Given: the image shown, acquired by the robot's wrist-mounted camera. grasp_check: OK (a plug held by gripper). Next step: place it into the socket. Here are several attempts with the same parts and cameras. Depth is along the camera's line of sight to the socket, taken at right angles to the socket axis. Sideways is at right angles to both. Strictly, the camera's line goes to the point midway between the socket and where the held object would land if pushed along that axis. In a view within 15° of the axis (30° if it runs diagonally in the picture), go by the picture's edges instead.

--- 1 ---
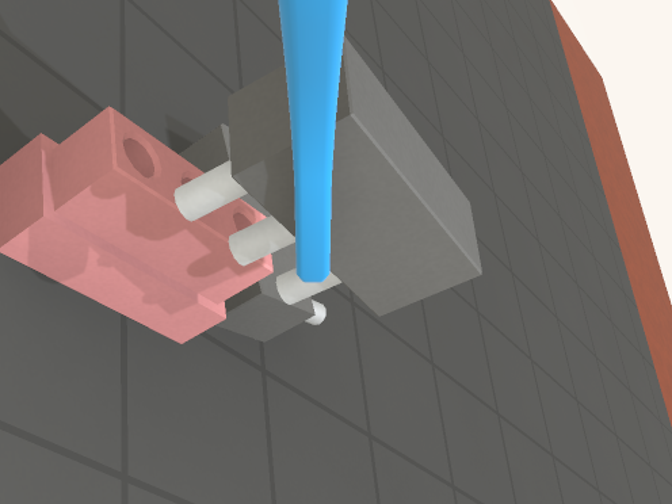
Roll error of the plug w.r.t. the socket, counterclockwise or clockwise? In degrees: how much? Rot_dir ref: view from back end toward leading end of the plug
Clockwise, 3 deg
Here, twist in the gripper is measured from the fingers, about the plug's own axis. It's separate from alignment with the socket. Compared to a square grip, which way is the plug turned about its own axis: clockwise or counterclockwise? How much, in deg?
Counterclockwise, 8 deg
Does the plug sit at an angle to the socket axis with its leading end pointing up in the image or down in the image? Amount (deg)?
Up, 5 deg
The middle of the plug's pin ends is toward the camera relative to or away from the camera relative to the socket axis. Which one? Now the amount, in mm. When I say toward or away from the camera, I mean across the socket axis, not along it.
Toward, 13.2 mm
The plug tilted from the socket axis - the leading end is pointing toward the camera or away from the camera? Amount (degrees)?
Toward, 2 deg
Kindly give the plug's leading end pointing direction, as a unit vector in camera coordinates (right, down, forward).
[-0.84, 0.28, 0.46]
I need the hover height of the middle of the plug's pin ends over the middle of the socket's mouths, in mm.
7.9 mm

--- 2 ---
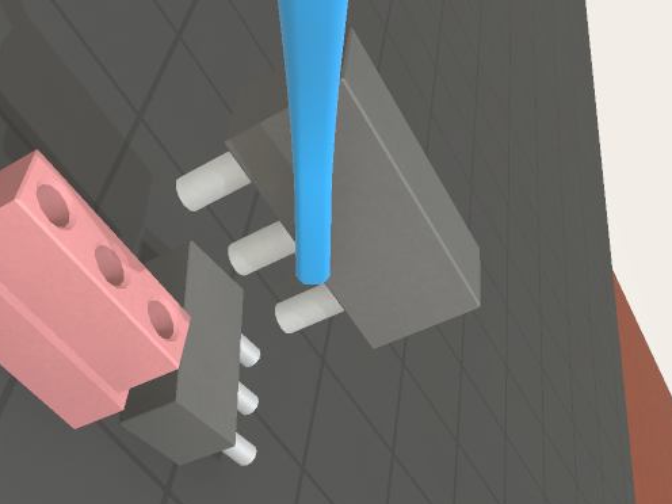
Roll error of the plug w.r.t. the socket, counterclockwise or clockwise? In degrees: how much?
Clockwise, 3 deg
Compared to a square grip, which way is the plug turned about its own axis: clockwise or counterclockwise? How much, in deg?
Clockwise, 11 deg
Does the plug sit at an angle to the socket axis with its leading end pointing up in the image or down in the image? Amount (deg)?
Down, 1 deg
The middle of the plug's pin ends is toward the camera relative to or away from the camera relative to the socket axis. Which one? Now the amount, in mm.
Away, 1.6 mm
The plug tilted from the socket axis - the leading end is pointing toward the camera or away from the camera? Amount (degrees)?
Toward, 1 deg
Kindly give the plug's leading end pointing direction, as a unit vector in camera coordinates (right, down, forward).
[-0.84, 0.28, 0.46]
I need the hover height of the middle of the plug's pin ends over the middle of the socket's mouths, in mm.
18.2 mm

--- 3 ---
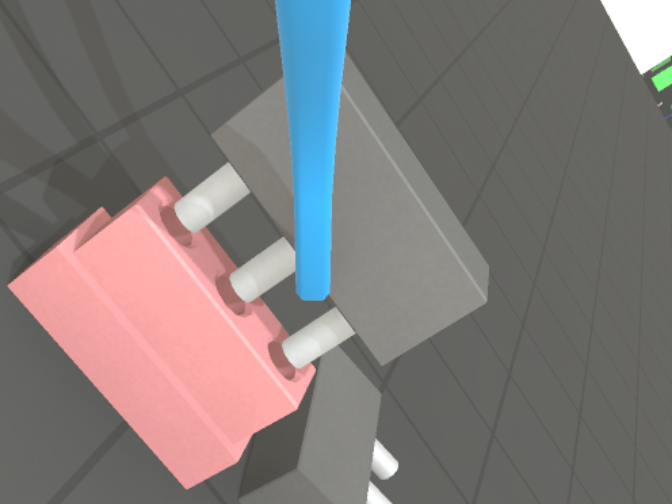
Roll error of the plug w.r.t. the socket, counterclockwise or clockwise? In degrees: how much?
Clockwise, 1 deg
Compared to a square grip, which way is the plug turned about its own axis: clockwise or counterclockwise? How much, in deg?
Clockwise, 27 deg
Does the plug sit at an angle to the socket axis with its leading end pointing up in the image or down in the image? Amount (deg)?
Down, 1 deg
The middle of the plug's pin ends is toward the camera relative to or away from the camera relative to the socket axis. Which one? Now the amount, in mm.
Toward, 0.1 mm
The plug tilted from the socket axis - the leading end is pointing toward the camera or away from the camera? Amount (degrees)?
Toward, 6 deg
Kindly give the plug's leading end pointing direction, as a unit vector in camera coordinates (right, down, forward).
[-0.79, 0.44, 0.43]
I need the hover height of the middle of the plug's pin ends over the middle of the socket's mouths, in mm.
1.4 mm

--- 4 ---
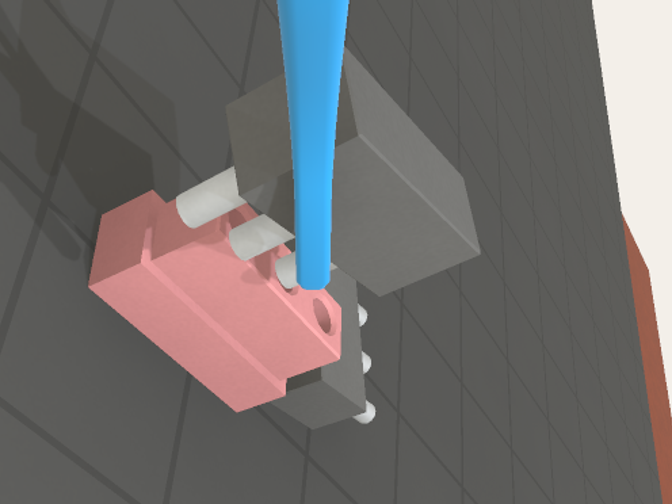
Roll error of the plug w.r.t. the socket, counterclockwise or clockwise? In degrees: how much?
Counterclockwise, 17 deg
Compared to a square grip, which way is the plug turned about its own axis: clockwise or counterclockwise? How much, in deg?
Counterclockwise, 17 deg
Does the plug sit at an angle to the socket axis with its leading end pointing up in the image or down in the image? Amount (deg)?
Down, 2 deg
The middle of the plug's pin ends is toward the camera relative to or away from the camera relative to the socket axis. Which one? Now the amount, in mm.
Toward, 19.1 mm
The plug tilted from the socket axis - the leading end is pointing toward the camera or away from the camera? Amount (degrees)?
Toward, 2 deg
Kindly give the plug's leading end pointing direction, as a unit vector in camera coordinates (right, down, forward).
[-0.84, 0.28, 0.46]
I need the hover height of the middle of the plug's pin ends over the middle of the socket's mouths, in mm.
4.0 mm

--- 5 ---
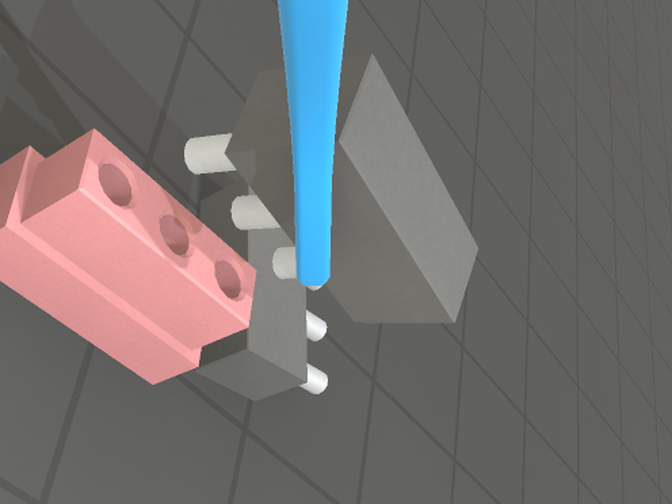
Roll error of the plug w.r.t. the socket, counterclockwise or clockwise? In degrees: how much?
0 deg
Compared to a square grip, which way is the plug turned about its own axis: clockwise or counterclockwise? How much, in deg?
Counterclockwise, 2 deg
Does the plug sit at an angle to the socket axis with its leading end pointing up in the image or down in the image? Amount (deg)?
Up, 17 deg
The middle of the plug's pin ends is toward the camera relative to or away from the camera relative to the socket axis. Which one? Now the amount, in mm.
Away, 1.6 mm
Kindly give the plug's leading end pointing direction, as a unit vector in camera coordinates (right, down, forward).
[-0.83, -0.10, 0.55]
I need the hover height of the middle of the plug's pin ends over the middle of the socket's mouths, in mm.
10.7 mm

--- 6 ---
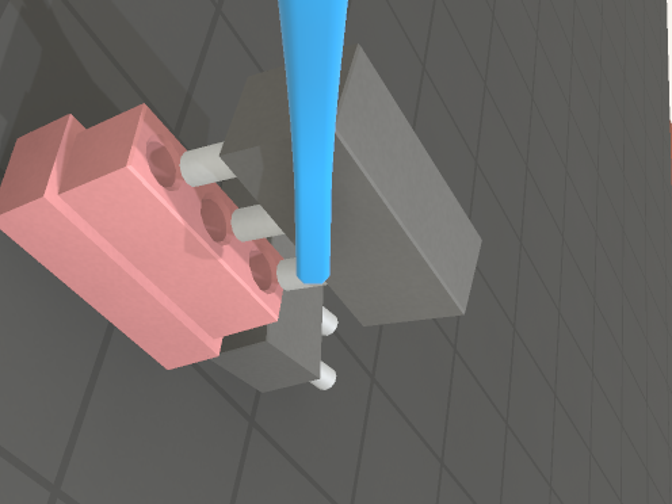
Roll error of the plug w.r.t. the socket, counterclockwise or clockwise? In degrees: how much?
0 deg
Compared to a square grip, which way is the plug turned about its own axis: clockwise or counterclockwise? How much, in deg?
0 deg
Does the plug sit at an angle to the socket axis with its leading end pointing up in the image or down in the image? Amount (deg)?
Up, 6 deg
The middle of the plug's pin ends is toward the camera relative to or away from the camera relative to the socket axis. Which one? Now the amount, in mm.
Away, 1.5 mm
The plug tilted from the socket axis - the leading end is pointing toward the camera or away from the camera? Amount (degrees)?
Away, 6 deg
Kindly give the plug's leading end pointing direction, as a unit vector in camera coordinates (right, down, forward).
[-0.82, 0.01, 0.57]
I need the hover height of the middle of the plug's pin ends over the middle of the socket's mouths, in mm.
2.6 mm

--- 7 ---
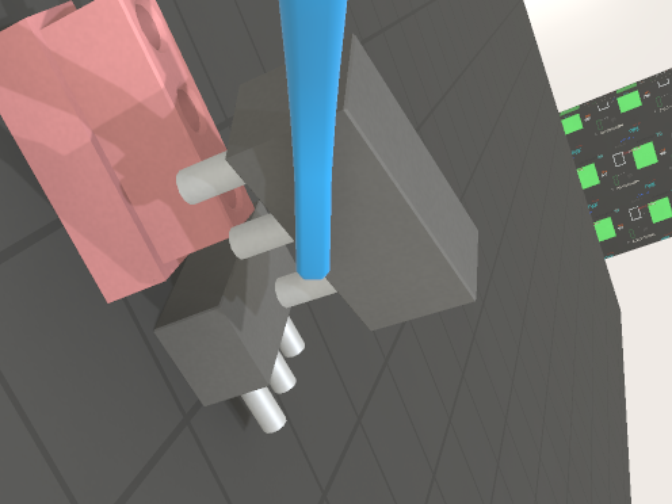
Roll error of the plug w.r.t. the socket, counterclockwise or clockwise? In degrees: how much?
Counterclockwise, 27 deg
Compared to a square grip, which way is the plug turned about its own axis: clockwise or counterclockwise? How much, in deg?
0 deg
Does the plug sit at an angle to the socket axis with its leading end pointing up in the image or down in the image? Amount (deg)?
Up, 1 deg
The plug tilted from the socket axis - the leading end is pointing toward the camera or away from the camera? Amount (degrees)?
Away, 8 deg
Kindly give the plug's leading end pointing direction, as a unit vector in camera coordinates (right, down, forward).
[-0.85, 0.17, 0.50]
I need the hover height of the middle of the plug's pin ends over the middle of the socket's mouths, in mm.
1.2 mm

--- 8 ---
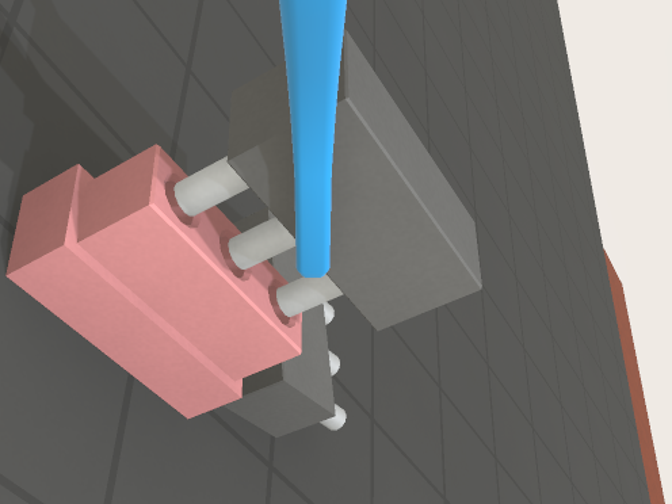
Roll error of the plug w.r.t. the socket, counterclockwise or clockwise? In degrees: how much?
0 deg
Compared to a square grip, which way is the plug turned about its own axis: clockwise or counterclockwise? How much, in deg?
0 deg
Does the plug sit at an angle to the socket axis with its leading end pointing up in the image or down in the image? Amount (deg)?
0 deg
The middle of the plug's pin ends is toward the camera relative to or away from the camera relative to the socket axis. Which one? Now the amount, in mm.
0.0 mm
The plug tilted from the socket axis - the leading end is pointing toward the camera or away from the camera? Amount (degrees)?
0 deg
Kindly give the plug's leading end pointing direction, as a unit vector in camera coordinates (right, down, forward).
[-0.84, 0.28, 0.46]
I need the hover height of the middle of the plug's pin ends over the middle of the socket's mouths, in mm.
0.4 mm
